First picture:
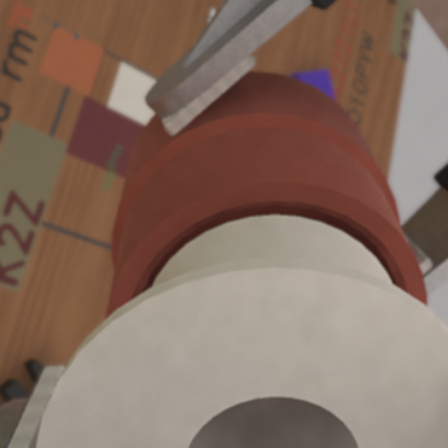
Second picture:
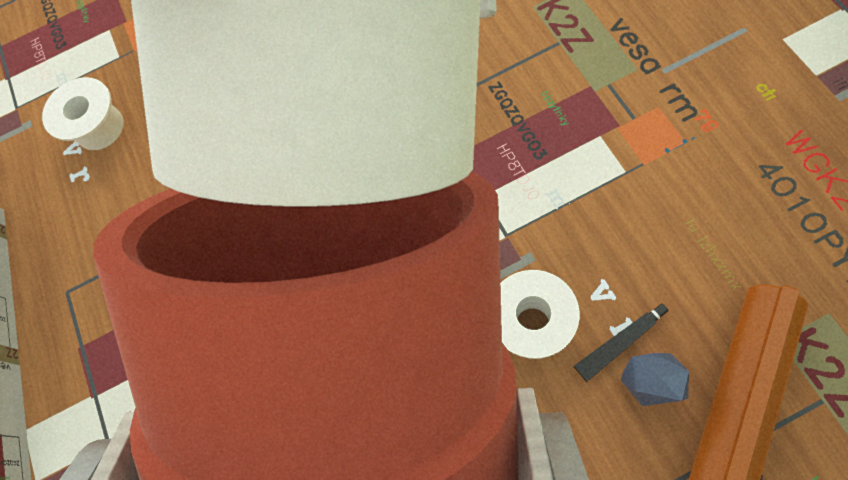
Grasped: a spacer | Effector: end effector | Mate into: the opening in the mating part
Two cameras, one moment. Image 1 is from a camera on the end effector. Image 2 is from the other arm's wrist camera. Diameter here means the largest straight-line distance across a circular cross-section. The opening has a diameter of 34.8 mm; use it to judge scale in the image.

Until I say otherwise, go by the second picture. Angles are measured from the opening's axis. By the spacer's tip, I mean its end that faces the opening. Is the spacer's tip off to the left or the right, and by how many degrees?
The left, 5°

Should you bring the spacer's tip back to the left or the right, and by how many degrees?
The right, 5°

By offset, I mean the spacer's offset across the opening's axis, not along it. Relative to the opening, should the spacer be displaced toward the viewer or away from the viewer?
Away from the viewer

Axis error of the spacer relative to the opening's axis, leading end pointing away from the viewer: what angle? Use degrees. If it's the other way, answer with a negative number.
-1

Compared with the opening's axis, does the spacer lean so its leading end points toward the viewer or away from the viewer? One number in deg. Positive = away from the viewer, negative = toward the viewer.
-1
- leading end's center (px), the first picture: [273, 333]
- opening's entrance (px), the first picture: [272, 328]
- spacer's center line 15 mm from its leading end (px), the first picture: [273, 410]
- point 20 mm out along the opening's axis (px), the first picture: [287, 433]
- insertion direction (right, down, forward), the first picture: [-0.19, -0.36, 0.91]
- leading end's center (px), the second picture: [319, 160]
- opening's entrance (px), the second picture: [304, 206]
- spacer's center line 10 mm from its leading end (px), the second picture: [315, 60]
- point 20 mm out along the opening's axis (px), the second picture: [276, 14]
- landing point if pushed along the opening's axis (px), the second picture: [325, 210]
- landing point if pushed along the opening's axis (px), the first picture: [270, 308]
